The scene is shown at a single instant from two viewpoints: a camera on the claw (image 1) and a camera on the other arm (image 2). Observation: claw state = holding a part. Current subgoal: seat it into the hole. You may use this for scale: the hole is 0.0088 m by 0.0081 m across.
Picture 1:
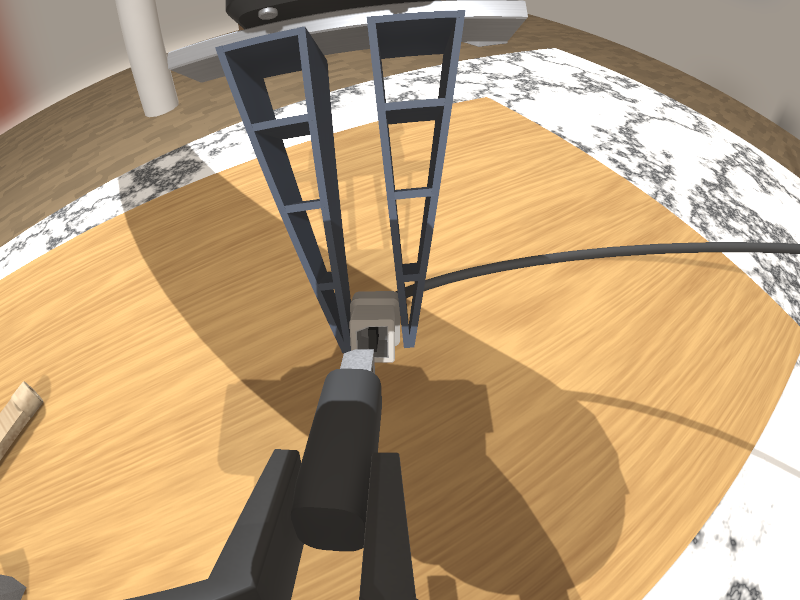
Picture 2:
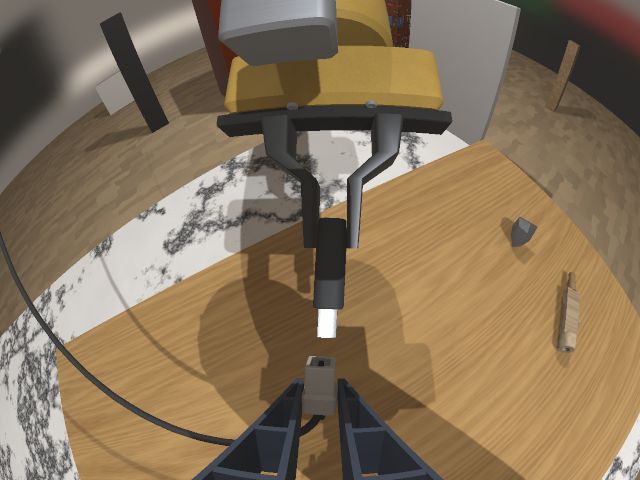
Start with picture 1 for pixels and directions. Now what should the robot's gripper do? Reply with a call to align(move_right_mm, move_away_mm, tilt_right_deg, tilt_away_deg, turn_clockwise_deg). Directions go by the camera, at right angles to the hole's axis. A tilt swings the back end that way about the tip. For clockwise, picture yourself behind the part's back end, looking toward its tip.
align(2.2, -0.7, 0, -8, 0)
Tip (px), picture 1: (359, 362)
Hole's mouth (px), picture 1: (372, 342)
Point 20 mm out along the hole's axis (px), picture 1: (366, 377)
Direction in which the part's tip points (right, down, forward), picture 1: [0.03, -0.43, 0.90]
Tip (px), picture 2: (327, 336)
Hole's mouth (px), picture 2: (320, 362)
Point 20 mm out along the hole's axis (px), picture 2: (321, 317)
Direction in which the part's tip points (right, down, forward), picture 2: [-0.05, 0.99, -0.15]
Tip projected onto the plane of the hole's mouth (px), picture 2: (326, 362)
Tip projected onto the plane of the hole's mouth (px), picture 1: (363, 343)
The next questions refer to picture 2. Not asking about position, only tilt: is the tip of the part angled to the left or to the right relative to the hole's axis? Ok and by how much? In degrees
Left, 2 degrees
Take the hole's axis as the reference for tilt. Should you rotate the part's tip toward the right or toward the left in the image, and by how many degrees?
Toward the right, 2°
